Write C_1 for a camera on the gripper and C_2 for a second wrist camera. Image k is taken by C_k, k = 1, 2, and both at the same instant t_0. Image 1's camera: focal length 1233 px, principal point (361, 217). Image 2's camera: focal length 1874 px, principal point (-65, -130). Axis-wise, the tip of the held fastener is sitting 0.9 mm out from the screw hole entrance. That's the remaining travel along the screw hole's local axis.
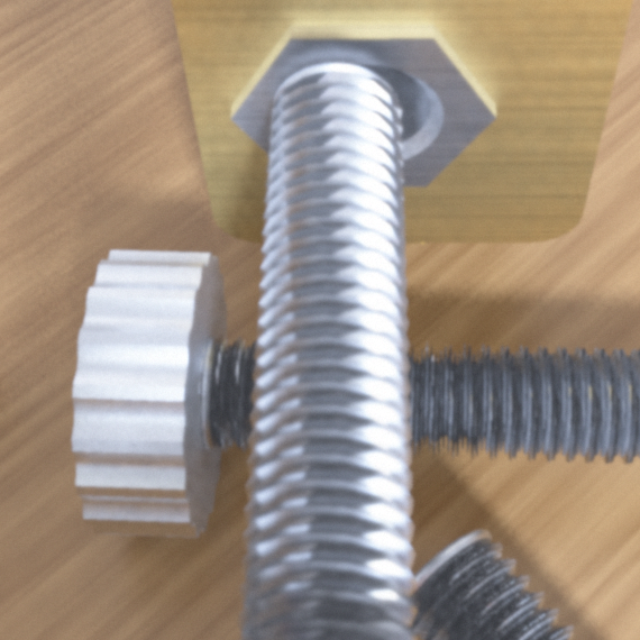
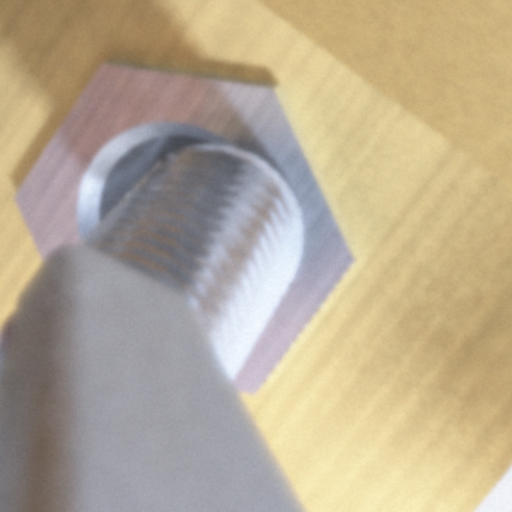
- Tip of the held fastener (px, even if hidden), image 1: (336, 107)
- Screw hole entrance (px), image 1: (363, 118)
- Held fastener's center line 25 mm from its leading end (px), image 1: (334, 234)
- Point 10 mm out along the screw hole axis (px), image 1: (363, 169)
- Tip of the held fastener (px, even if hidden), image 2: (219, 224)
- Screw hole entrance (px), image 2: (177, 227)
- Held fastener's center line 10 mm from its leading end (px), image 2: (197, 254)
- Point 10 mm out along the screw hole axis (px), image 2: (147, 251)
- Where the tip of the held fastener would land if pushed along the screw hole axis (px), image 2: (222, 222)
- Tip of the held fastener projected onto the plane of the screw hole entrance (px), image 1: (336, 102)
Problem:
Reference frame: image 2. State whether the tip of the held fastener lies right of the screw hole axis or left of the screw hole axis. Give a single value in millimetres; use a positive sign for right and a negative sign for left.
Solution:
5
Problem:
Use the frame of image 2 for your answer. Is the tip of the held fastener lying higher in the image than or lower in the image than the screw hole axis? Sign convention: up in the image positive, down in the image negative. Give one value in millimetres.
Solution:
1
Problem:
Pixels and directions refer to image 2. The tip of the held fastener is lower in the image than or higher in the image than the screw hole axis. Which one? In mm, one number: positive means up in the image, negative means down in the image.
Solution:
1
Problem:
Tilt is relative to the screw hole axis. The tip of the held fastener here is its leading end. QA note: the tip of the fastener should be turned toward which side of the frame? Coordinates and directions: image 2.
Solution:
Right
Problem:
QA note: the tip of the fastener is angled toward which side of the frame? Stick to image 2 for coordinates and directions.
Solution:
Left
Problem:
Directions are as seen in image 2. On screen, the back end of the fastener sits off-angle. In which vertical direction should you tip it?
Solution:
Up
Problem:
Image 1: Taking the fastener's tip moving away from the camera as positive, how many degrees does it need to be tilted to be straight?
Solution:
-5°
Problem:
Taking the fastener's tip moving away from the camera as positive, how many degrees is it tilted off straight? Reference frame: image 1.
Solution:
5°
